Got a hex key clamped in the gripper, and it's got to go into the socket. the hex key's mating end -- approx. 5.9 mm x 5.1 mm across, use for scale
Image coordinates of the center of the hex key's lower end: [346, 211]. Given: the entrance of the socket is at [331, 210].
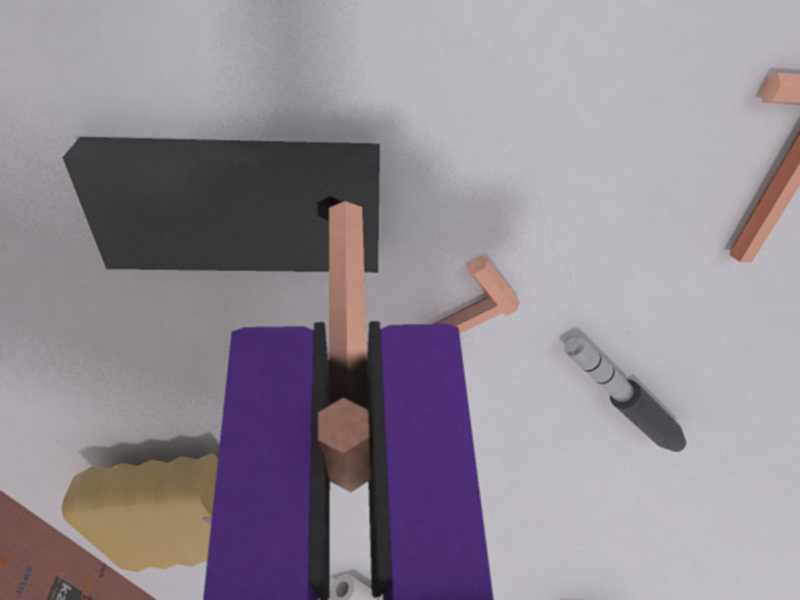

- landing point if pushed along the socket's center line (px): [351, 143]
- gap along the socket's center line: 23.8 mm
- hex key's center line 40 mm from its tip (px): [349, 456]
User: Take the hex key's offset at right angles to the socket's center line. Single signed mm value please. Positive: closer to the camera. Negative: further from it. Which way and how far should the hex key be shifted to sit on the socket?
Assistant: -15.9
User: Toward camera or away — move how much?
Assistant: 15.9 mm away from the camera.
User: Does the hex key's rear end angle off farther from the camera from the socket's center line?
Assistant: yes
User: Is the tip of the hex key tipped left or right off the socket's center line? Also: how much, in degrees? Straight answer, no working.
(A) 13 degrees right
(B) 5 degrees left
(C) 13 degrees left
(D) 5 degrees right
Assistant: B
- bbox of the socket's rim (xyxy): [317, 198, 345, 223]
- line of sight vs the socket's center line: 34 degrees
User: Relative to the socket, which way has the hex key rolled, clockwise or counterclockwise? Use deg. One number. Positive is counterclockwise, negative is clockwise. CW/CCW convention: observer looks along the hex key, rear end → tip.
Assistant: 1
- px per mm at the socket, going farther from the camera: 4.0
